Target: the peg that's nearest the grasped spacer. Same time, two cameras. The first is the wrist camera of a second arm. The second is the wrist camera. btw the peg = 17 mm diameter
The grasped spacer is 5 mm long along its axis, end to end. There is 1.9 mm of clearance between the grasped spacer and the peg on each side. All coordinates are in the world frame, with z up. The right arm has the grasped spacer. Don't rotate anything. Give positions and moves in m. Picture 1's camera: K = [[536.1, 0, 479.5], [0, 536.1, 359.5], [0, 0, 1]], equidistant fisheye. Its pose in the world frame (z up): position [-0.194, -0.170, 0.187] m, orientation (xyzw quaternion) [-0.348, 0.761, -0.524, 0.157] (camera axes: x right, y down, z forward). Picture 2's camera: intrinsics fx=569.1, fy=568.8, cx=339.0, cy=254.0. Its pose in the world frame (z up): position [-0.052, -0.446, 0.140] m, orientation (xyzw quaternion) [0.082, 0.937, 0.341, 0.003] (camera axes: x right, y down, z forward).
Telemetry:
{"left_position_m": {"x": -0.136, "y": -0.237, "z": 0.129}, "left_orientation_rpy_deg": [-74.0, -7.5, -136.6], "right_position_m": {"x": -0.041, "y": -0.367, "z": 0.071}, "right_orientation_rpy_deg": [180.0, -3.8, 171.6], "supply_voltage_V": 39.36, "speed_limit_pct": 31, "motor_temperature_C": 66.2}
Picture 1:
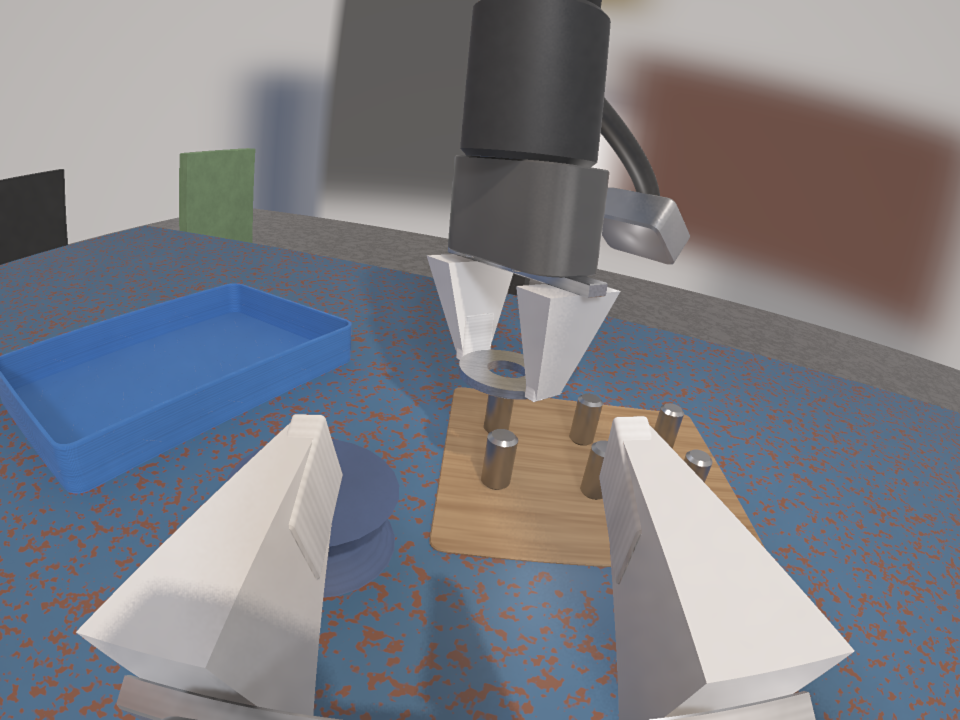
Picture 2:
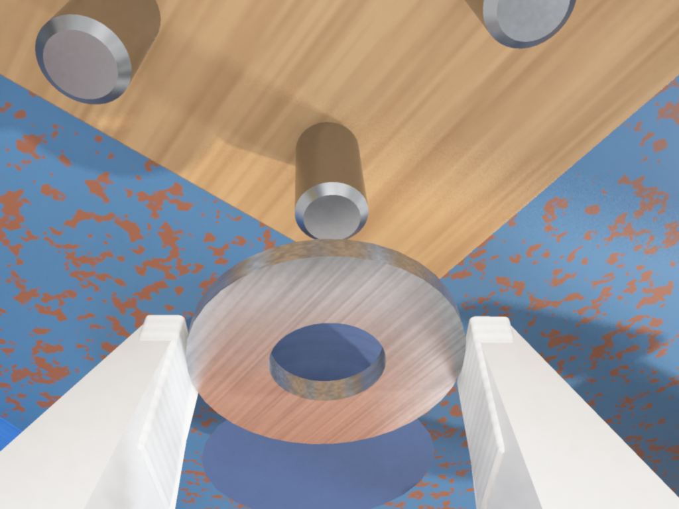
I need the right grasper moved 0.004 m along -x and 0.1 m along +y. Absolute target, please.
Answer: {"x": -0.045, "y": -0.267, "z": 0.071}
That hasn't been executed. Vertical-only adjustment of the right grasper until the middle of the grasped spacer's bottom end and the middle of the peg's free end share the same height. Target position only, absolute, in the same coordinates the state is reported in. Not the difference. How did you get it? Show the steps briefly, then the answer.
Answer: Now at {"x": -0.041, "y": -0.367, "z": 0.071}
Move by {"x": 0.000, "y": 0.000, "z": -0.035}
x: -0.041 + 0.000 = -0.041
y: -0.367 + 0.000 = -0.367
z: 0.071 - 0.035 = 0.036
=> {"x": -0.041, "y": -0.367, "z": 0.036}
